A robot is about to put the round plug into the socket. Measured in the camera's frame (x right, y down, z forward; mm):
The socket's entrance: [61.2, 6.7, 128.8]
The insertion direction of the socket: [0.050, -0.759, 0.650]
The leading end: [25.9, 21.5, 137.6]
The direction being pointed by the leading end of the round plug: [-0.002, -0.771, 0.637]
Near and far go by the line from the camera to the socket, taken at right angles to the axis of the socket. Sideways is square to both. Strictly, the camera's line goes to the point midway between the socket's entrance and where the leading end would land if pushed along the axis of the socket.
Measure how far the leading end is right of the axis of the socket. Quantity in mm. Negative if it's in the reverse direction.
-38.5
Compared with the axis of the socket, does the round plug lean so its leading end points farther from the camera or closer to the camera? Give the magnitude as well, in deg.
closer, 2 degrees
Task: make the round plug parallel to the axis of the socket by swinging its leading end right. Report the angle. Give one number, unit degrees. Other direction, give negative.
+2
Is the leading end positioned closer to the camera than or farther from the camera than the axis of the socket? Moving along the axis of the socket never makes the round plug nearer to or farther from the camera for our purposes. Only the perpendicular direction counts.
farther
